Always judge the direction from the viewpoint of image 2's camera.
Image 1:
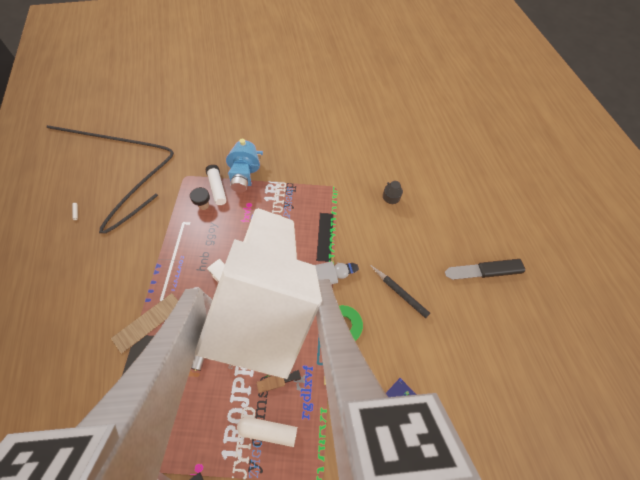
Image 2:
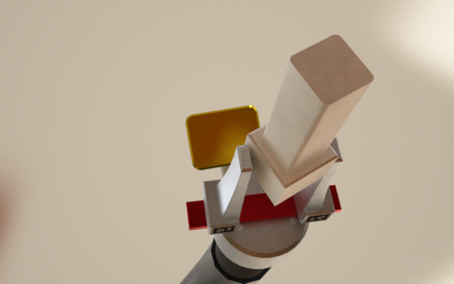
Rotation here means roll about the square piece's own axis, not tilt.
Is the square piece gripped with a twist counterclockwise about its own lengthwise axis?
Yes
